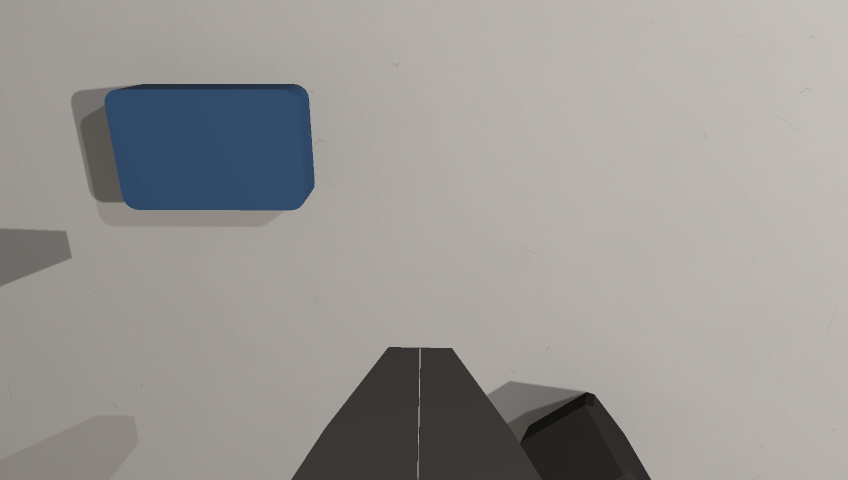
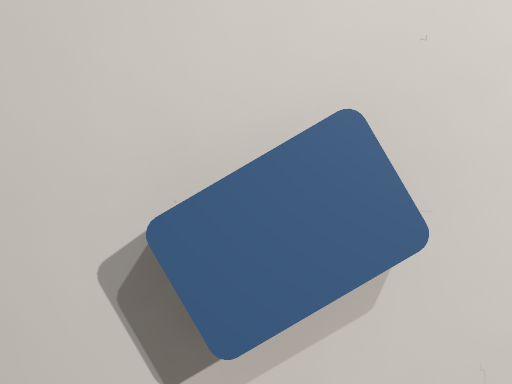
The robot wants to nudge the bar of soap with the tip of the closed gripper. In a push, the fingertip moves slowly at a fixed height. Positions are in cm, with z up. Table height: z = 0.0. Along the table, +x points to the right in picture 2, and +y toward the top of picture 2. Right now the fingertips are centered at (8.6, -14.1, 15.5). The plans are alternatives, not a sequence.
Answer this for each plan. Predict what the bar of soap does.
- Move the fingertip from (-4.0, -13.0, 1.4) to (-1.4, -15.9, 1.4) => It slides along with almost no turn.
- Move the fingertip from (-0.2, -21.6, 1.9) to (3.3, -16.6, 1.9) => It slides, and turns counterclockwise by about 15° (seen from above).
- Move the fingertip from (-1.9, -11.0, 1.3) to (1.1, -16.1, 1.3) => It slides, and turns clockwise by about 30° (seen from above).
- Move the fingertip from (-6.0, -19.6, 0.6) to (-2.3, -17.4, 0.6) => It slides along with almost no turn.
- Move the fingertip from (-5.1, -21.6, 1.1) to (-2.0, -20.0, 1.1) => It slides, and turns counterclockwise by about 10° (seen from above).
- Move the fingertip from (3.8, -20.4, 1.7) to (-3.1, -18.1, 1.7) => It slides, and turns clockwise by about 25° (seen from above).
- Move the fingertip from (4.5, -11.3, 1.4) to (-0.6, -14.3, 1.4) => It slides, and turns counterclockwise by about 15° (seen from above).
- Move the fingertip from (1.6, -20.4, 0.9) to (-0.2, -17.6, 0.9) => It slides along with almost no turn.
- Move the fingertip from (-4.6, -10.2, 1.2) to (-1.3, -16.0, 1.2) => It slides along with almost no turn.
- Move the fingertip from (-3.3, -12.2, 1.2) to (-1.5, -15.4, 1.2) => It slides along with almost no turn.
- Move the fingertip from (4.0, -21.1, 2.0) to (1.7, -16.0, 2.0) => It slides, and turns counterclockwise by about 25° (seen from above).
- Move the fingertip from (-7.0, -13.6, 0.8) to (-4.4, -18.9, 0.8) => It slides, and turns counterclockwise by about 35° (seen from above).
